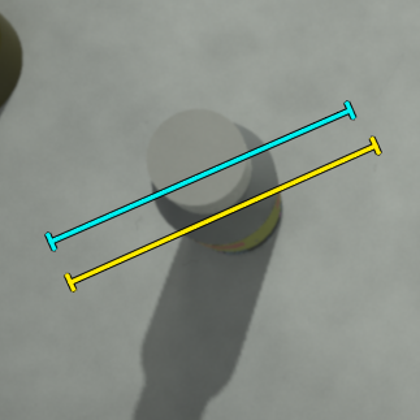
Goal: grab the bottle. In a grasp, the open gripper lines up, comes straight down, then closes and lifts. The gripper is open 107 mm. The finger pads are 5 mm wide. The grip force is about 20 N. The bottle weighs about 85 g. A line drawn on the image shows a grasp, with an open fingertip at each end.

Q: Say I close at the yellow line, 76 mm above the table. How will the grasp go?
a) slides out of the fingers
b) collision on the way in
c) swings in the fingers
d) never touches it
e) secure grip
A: a
